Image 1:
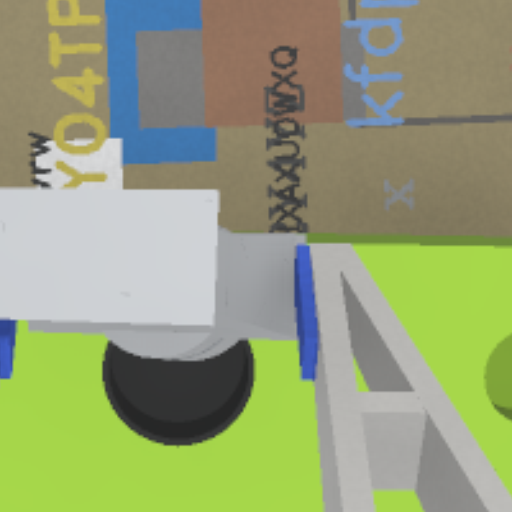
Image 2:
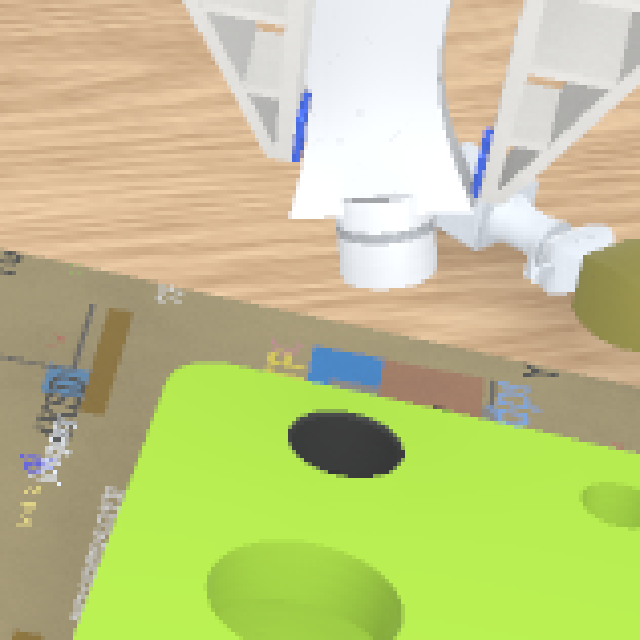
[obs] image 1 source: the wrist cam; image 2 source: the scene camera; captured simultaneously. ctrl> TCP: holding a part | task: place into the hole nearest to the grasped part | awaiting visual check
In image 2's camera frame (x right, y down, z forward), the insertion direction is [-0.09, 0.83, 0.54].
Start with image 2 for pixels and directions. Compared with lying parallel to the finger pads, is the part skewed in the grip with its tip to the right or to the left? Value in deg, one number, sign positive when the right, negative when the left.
15

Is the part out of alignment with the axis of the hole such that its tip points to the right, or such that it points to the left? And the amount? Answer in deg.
Right, 15°

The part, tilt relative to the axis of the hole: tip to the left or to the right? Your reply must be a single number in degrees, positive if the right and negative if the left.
15

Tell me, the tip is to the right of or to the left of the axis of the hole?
Right

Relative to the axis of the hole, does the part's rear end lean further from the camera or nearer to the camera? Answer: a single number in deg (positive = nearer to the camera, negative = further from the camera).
-11

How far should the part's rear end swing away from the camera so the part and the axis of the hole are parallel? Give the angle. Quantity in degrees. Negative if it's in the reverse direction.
-11

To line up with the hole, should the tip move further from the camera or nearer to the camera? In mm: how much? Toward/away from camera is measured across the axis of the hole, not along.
Nearer, 14 mm
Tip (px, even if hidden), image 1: x=192, y=290
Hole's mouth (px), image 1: x=178, y=370
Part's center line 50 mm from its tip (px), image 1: x=49, y=255
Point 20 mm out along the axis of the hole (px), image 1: x=180, y=399
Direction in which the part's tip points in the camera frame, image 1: [0.27, 0.08, 0.96]
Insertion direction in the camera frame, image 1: [0.00, -0.10, 1.00]
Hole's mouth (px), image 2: x=345, y=443
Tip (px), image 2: x=389, y=273
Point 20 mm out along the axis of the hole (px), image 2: x=366, y=343
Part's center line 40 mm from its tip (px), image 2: x=371, y=40
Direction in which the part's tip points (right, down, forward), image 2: [0.13, 0.93, 0.33]
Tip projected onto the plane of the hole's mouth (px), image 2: x=362, y=403
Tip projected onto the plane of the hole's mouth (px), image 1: x=188, y=266

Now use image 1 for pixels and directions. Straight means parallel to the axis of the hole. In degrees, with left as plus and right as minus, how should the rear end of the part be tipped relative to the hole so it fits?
-15°

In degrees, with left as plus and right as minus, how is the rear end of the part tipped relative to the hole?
+15°
